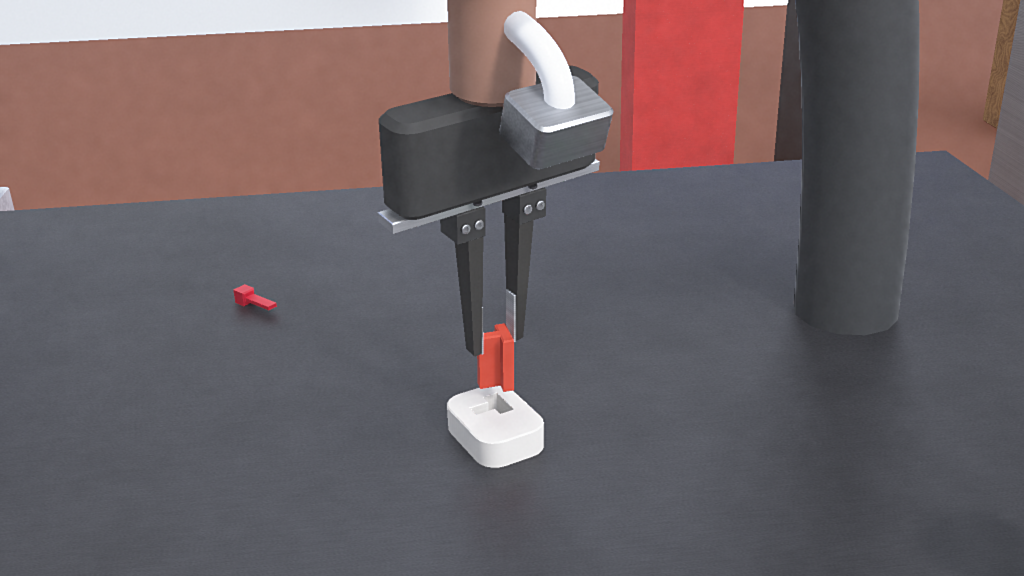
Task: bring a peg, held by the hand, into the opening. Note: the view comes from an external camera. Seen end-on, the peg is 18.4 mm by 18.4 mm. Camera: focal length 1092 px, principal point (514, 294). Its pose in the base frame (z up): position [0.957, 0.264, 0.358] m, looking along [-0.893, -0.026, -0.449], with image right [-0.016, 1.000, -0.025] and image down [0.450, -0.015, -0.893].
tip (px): (494, 384)
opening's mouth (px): (489, 405)
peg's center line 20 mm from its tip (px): (494, 356)
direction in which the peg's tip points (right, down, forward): [0.00, 0.85, 0.53]
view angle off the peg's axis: 53 degrees
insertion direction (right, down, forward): [0.03, 0.89, 0.45]
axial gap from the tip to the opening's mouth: 11.0 mm
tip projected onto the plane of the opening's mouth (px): (495, 400)
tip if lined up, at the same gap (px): (488, 389)

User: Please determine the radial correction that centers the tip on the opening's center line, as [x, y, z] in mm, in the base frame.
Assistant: [5.4, -3.1, 0.0]

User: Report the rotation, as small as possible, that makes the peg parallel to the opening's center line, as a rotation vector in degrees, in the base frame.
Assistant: [2, -5, 0]

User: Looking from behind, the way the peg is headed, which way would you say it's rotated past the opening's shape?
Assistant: Clockwise.

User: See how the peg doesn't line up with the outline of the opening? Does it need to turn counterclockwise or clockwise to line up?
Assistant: counterclockwise

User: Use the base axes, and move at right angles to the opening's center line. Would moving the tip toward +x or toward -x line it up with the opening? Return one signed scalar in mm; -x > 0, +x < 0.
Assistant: -5.4

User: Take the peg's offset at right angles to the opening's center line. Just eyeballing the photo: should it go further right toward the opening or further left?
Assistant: It should go further left.

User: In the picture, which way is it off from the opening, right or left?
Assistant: right

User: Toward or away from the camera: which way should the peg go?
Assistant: Toward the camera

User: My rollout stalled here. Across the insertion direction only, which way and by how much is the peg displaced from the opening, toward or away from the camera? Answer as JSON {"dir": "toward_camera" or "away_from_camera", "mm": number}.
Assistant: {"dir": "away_from_camera", "mm": 5.2}

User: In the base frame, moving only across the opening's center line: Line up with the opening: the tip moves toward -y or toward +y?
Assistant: -y

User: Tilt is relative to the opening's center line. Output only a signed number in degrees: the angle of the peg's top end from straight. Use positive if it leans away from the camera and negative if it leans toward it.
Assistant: -5

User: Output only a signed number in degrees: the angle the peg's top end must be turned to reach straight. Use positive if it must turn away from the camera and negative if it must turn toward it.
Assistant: 5
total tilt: 6 degrees
